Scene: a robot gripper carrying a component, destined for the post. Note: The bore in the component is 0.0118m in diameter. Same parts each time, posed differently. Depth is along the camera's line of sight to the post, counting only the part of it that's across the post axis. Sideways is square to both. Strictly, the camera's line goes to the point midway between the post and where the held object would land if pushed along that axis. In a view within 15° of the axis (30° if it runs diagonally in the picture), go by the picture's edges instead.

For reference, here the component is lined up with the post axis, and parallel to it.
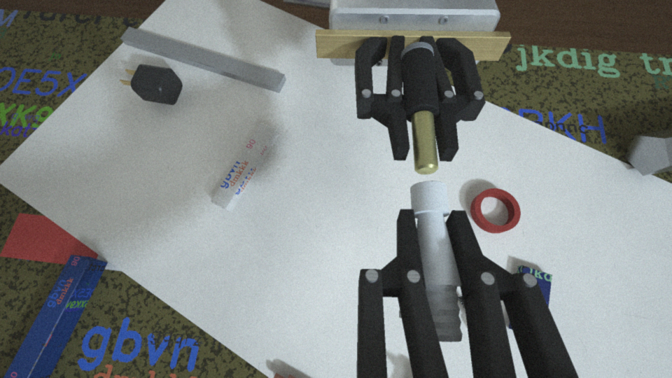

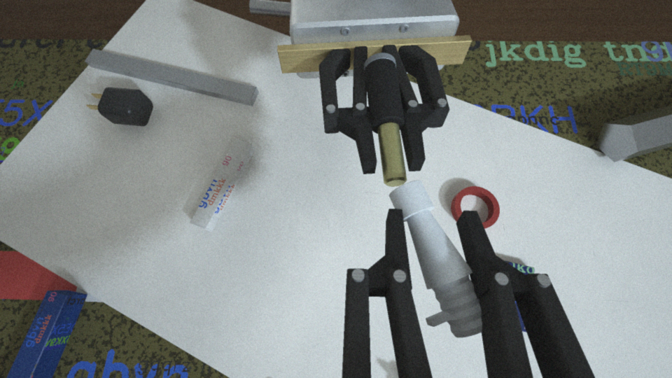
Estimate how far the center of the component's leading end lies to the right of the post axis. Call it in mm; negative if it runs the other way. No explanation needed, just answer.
4

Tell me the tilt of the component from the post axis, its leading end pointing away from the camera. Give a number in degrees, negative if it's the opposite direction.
-4

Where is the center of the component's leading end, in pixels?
[404, 188]

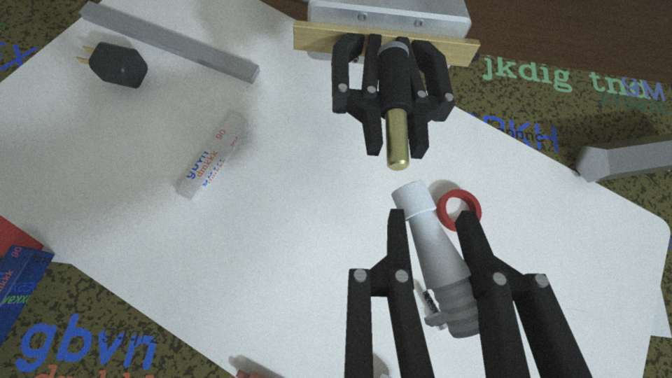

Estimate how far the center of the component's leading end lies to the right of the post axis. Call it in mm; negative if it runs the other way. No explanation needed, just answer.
4

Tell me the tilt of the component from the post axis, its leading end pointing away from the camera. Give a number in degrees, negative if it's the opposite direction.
-7

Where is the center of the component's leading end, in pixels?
[407, 188]

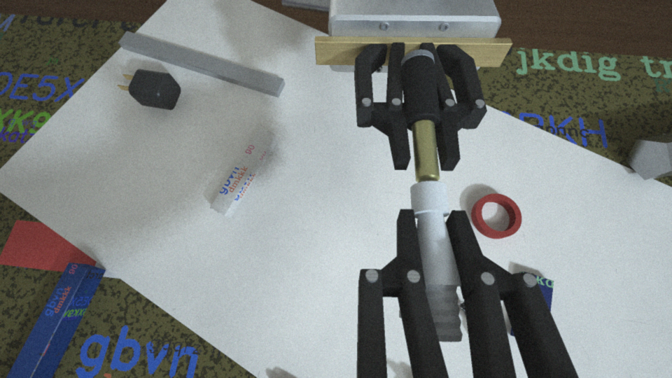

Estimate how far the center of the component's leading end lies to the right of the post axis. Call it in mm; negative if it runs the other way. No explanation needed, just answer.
0

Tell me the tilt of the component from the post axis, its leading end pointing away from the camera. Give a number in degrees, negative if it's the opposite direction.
0

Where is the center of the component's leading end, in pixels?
[427, 186]

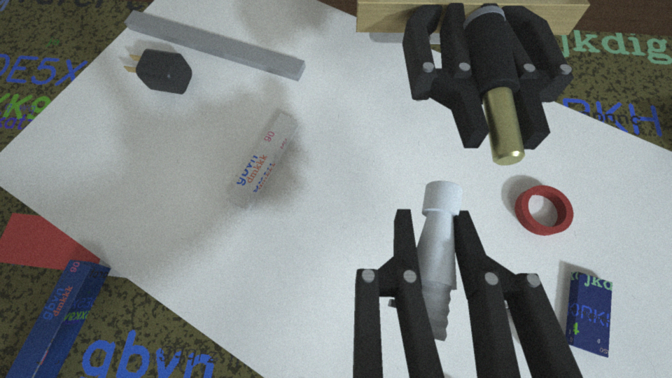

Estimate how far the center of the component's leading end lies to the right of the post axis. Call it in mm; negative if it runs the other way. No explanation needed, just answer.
-26

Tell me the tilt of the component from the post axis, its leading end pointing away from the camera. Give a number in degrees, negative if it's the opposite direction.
6

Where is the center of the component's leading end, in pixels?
[443, 188]

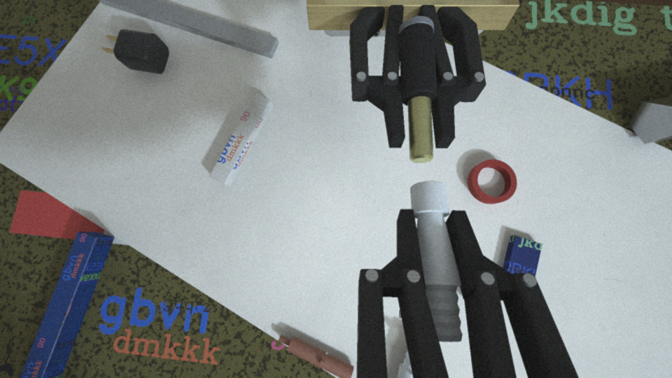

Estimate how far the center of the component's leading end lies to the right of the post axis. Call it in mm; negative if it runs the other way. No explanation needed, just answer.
2

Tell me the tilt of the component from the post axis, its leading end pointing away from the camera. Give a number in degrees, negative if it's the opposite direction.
9

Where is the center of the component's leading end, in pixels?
[427, 186]

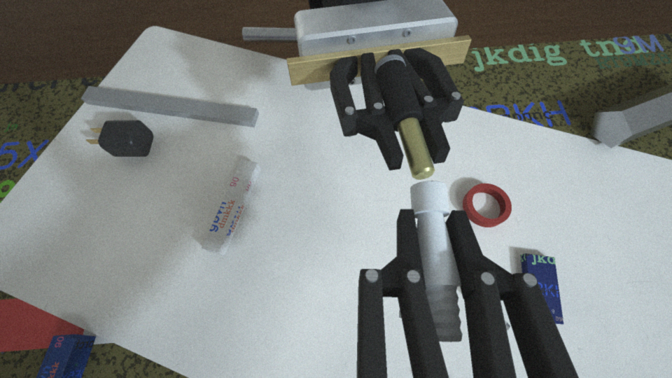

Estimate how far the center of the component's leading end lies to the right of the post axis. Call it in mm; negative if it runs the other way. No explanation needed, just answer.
0

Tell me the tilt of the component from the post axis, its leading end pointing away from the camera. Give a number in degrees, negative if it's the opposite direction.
0

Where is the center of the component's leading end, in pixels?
[427, 186]

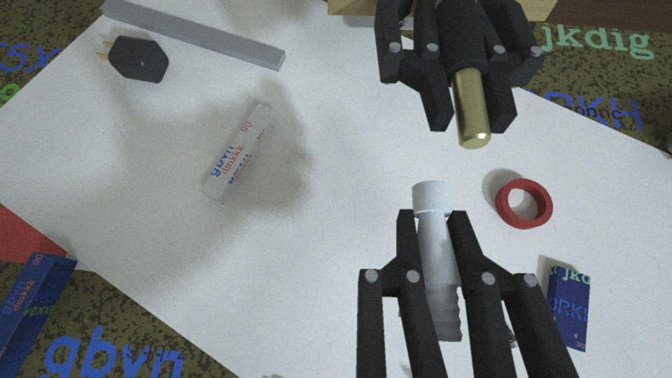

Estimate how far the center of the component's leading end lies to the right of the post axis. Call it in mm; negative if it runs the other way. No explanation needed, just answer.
-19

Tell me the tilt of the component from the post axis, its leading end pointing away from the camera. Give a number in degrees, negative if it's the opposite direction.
2

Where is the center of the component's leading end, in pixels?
[429, 187]
